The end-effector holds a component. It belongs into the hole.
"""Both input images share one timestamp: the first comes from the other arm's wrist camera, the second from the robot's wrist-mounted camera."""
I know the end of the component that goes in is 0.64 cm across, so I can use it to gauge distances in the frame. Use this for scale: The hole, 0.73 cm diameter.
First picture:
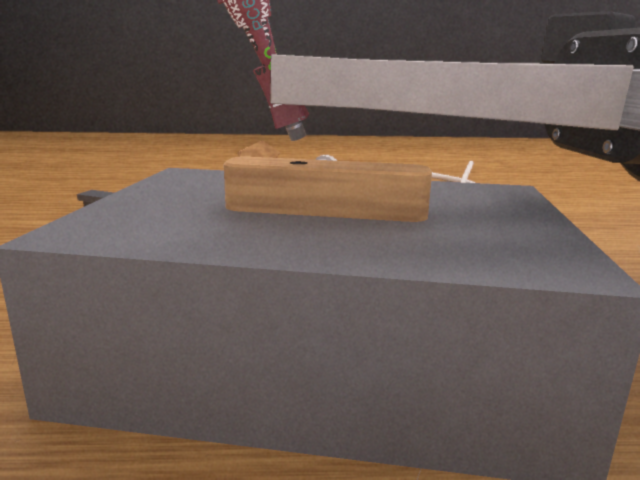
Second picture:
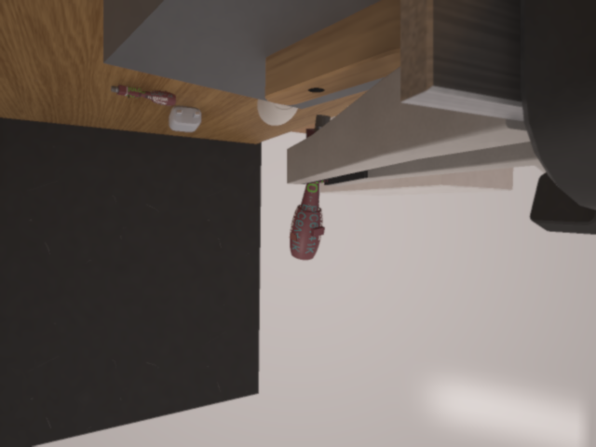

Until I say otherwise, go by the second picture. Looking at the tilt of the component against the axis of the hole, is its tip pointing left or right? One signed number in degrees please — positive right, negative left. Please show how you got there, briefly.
Tip at (323, 115)
50 mm back along its center line: (307, 221)
If it were straight, that would be at (321, 230)
The difference has a component of 14.5 px left
At about 2.17 px/mm, that's 14.5 / 2.17 = 6.7 mm
Its back end leans asin(6.7 / 50) = 8° that way, so its tip points right
Answer: 8
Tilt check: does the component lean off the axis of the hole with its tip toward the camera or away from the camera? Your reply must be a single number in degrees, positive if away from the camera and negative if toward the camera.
-20
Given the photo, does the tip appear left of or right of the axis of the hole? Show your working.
Tip at (323, 115), hole at (316, 90)
Gap along the axis ≈ 10.3 mm
Pushed straight in, it lands at (323, 91)
Its miss has a component of 7.5 px right
Scale that way ≈ 2.32 px/mm
Offset = 7.5 / 2.32 = 3.2 mm
Answer: right
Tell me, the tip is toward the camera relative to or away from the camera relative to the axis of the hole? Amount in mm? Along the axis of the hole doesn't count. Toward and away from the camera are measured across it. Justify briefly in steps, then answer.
The second picture: tip at (323, 115), hole at (316, 90)
The first picture: tip at (298, 137), hole at (298, 162)
Let g be the gap along the axis, d the offset away from the second picture's camera, and s the offset to the right in the second picture
s ≈ 3.3 mm
In the second picture it looks 10.5 mm out along the axis: 0.96 g + 0.29 d = 10.5
In the first picture it looks 0.0 mm across the axis (right is positive): -0.85 d + 0.53 s = 0.0
Solving: g = 10.3 mm, d = 2.1 mm
Answer: away, 2.1 mm
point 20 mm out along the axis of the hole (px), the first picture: (298, 110)
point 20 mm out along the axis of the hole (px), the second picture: (315, 137)
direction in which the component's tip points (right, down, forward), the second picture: [0.13, -0.92, -0.37]
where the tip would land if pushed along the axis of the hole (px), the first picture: (298, 164)
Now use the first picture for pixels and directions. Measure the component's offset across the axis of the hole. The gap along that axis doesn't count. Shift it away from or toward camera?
Away
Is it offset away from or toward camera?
Toward
